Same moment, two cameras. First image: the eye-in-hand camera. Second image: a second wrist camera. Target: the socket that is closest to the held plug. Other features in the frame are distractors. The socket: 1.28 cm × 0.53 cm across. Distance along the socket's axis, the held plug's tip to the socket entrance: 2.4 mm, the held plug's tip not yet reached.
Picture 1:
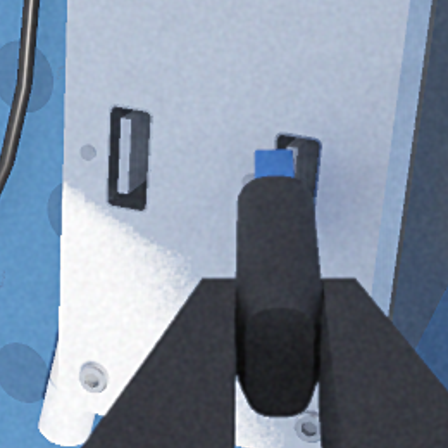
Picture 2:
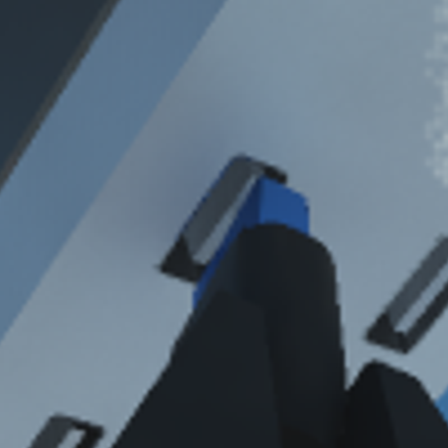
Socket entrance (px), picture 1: (293, 188)
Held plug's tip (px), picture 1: (273, 195)
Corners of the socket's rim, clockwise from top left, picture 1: (277, 133), (320, 141), (309, 242), (268, 234)
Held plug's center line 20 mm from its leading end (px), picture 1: (276, 274)
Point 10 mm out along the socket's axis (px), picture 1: (269, 213)
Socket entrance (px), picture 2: (222, 223)
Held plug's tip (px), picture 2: (249, 245)
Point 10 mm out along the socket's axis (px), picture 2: (249, 304)
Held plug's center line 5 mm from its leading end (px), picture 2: (250, 272)
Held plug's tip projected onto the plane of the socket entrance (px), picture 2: (243, 226)
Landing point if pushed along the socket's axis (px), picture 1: (278, 189)
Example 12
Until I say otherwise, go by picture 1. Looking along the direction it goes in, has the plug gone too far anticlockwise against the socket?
Yes
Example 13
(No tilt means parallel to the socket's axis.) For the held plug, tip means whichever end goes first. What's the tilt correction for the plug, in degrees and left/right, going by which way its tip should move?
17.4° right
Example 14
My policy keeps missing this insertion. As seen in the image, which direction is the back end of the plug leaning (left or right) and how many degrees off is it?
Right, 17.4 degrees
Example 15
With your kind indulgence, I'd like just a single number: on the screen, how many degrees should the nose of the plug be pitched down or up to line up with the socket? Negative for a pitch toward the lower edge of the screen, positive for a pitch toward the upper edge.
-7.5°
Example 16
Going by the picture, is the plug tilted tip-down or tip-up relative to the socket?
tip-up
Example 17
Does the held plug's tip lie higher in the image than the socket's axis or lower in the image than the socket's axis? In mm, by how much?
0.3 mm lower
